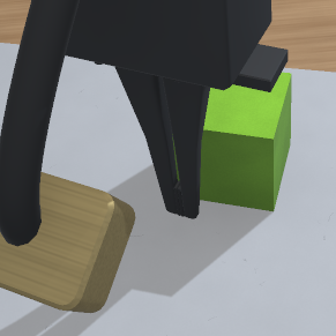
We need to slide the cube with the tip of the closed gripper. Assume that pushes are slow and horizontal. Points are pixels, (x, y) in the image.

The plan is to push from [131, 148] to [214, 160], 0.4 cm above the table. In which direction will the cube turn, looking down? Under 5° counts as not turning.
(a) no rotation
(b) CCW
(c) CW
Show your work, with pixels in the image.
In the image, it goes mostly right.
The center of mass is at [235, 135]. Projected to the push's height, it's at [236, 164].
The push's line passes through the center of mass.
Pushing right, through the center of mass, slides it with almost no turn.
Answer: a
